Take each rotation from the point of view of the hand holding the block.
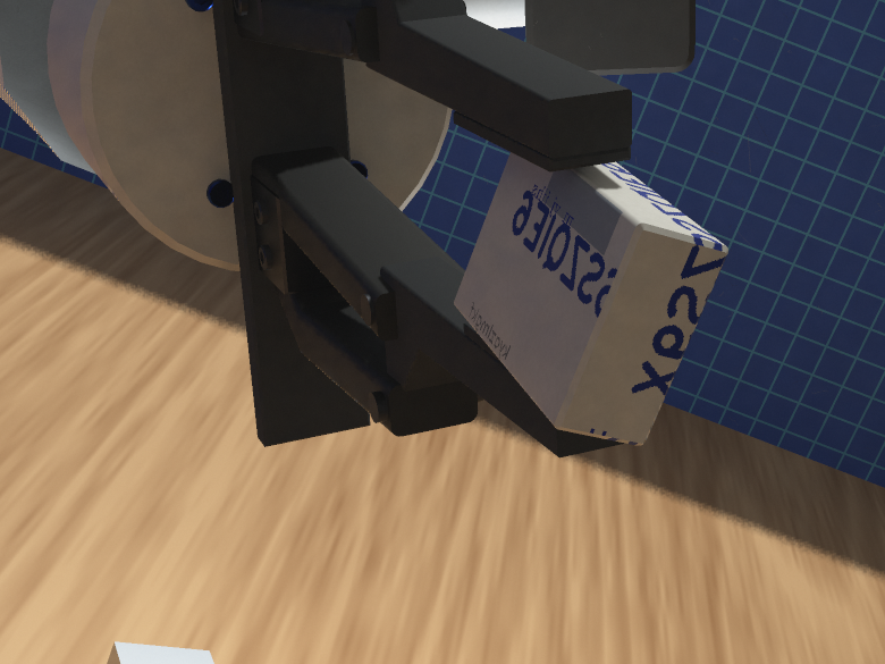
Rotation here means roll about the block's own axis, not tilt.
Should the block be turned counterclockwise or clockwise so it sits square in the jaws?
clockwise
